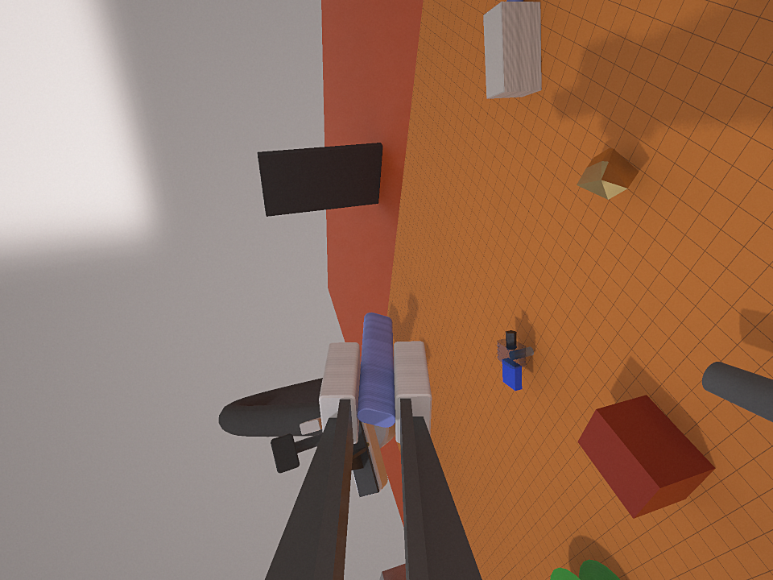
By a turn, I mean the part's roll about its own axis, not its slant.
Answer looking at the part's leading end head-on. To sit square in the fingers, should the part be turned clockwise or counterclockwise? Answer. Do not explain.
clockwise
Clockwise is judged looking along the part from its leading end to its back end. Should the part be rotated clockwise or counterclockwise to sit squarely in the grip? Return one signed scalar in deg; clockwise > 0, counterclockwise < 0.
+19
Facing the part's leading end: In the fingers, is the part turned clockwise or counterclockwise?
counterclockwise
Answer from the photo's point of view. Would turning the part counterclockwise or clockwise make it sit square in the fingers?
counterclockwise
